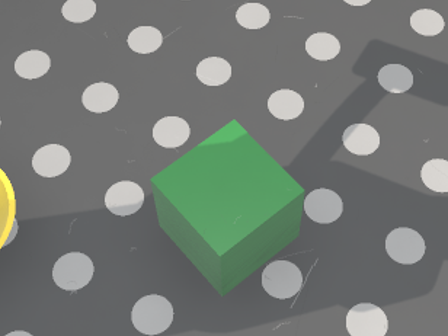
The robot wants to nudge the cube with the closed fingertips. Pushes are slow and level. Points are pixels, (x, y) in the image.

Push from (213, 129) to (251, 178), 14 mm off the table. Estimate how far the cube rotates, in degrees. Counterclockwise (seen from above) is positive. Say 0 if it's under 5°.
-23
